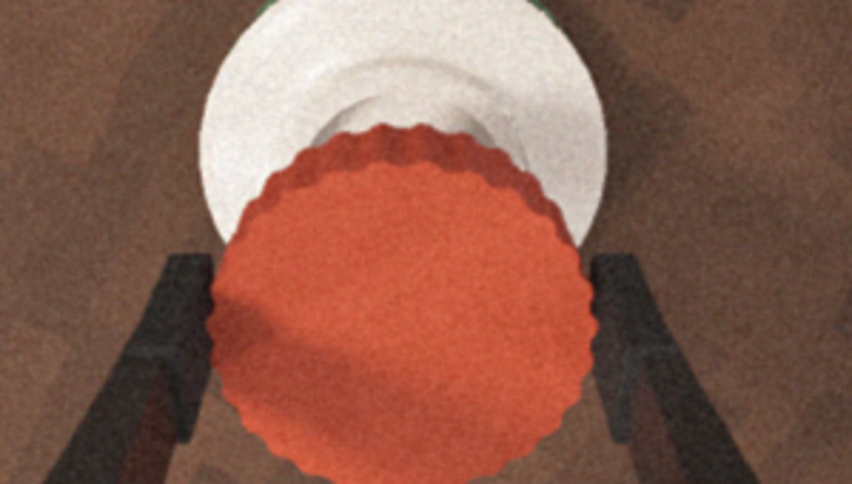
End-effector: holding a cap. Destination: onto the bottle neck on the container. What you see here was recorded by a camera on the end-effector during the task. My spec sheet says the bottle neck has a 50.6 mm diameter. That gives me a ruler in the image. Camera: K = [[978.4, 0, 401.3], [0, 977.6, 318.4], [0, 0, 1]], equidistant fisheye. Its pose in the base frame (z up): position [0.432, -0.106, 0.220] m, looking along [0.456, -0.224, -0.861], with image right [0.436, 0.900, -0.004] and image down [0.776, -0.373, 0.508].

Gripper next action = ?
It's lined up and straight, so slide it straight on.
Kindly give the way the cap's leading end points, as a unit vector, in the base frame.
[0.00, 0.00, -1.00]
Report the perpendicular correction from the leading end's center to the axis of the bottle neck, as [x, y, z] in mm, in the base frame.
[0.0, 0.2, 0.0]
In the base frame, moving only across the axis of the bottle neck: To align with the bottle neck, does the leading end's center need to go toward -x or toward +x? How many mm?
0.0 mm
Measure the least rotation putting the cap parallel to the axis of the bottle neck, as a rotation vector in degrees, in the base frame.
[0, 0, 0]
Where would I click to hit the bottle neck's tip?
(403, 191)
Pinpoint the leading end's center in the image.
(401, 291)
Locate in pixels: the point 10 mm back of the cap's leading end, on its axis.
(401, 323)
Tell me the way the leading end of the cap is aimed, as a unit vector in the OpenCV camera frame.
[0.00, -0.51, 0.86]
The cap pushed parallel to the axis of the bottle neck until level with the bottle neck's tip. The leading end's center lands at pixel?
(402, 192)
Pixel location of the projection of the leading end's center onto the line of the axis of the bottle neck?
(402, 291)
